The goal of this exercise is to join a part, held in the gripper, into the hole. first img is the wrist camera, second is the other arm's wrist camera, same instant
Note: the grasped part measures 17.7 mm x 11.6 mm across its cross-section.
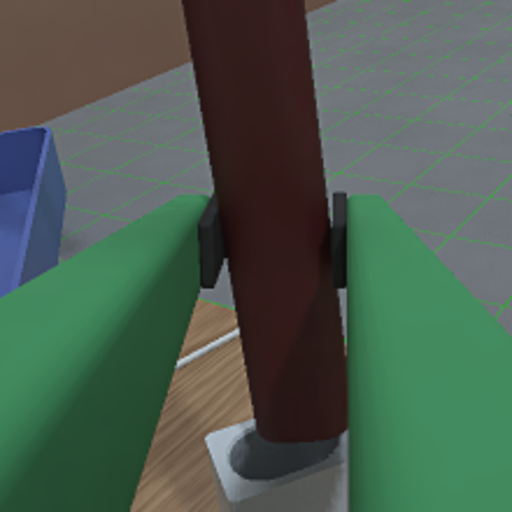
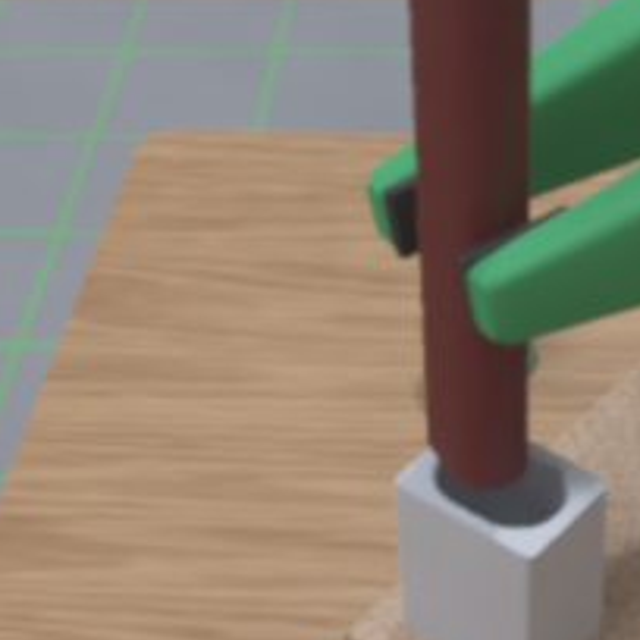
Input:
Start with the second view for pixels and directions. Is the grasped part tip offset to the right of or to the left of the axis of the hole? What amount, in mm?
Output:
3.3 mm left

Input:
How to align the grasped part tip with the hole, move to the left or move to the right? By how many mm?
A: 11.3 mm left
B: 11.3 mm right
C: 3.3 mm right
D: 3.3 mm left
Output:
C

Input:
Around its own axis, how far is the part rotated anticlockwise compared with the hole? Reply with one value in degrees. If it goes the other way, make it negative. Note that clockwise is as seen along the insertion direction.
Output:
-23

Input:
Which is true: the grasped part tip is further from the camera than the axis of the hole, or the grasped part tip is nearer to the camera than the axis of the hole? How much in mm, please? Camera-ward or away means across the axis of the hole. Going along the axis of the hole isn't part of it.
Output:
2.9 mm further

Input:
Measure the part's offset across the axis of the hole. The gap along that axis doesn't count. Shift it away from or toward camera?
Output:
Toward

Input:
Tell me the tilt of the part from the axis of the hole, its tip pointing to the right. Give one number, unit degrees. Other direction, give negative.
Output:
0
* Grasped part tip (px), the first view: (304, 420)
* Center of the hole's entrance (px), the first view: (283, 444)
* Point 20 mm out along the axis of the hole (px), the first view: (268, 351)
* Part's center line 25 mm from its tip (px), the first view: (287, 301)
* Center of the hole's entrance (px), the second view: (500, 482)
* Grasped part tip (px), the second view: (477, 448)
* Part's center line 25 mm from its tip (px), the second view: (474, 312)
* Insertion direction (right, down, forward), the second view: [0.04, 0.76, 0.64]
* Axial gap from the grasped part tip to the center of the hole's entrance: 3.8 mm
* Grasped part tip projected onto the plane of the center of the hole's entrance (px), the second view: (477, 468)
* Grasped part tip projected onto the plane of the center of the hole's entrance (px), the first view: (306, 437)

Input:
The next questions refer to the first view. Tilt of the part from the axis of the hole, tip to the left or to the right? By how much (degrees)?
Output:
0 degrees

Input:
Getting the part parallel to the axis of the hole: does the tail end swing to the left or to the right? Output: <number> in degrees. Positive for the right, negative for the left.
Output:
0

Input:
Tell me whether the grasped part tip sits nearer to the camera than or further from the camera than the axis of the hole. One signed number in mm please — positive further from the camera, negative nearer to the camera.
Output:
+0.8

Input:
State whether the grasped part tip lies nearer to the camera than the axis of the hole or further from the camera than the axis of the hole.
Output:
Further
